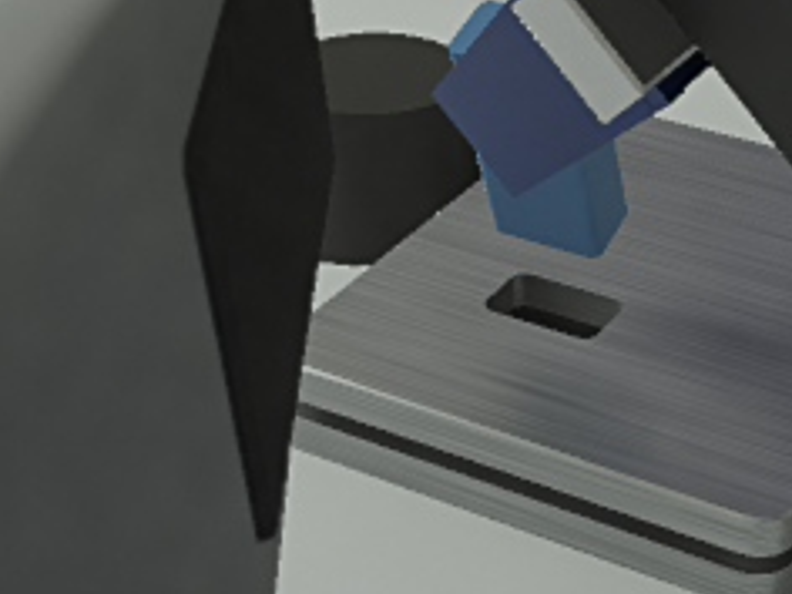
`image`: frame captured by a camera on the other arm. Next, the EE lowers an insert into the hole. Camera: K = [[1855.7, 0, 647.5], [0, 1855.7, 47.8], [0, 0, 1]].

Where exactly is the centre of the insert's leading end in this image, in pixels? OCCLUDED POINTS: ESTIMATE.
[561, 218]
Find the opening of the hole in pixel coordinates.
[553, 305]
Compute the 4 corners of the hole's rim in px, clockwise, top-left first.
[478, 307], [519, 270], [628, 303], [591, 342]
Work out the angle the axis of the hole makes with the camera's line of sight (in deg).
58.0
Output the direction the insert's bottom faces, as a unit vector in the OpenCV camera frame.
[0.12, 0.73, 0.67]
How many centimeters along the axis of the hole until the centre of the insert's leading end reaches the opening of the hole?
1.36 cm
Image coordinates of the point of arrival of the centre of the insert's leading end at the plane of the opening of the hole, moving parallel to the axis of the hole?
[559, 307]
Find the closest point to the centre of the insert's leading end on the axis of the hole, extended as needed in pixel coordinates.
[555, 216]
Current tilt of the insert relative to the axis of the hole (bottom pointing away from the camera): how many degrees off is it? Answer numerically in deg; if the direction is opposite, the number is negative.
18.3
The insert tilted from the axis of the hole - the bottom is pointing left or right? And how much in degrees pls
9.5 degrees right
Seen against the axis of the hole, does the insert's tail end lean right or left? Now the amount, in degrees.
9.5 degrees left
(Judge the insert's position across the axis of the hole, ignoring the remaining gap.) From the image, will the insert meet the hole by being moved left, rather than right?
Yes
